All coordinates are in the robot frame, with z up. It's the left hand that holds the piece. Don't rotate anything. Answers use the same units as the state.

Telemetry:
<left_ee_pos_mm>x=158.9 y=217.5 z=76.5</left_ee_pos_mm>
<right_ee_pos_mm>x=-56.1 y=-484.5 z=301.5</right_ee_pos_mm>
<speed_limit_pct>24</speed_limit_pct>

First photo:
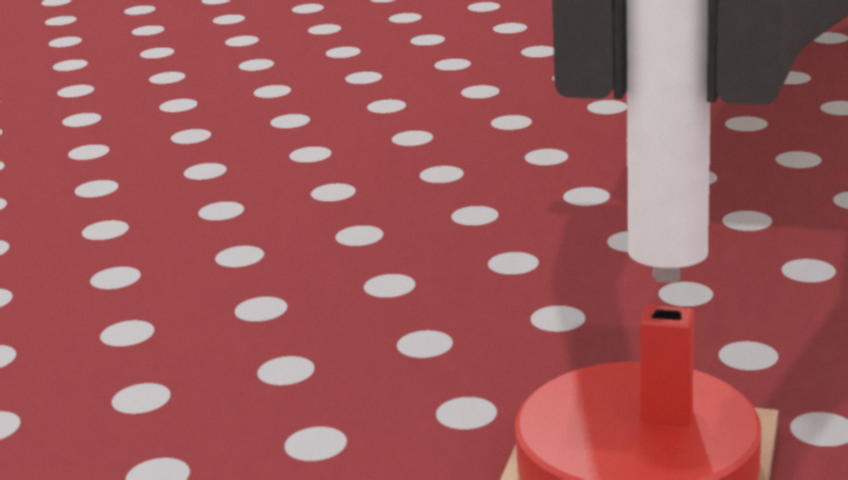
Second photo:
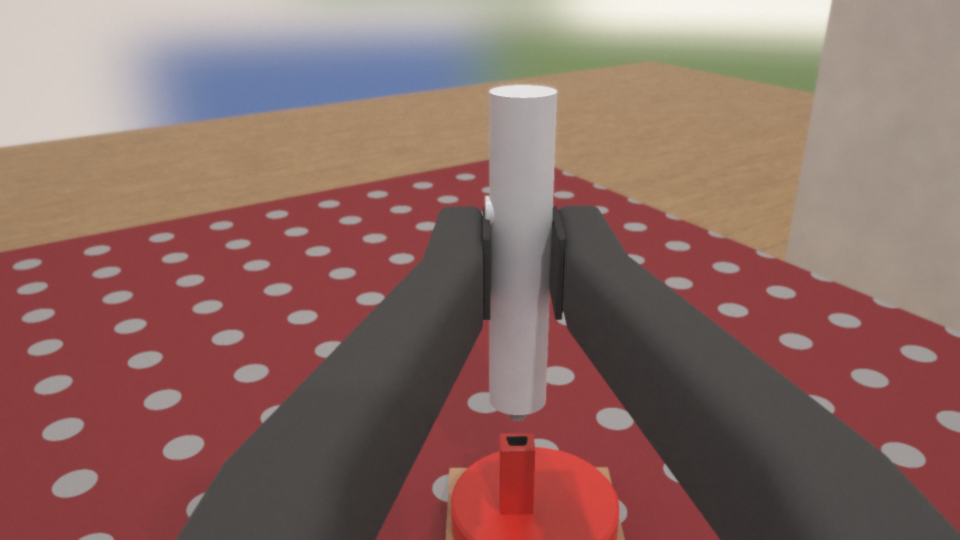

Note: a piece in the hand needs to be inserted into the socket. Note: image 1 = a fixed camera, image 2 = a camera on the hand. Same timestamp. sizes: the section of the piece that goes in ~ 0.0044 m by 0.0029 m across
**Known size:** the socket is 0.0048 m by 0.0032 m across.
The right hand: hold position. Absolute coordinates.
x=-56.1 y=-484.5 z=301.5
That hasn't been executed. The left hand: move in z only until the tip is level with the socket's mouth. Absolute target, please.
x=158.9 y=217.5 z=70.2
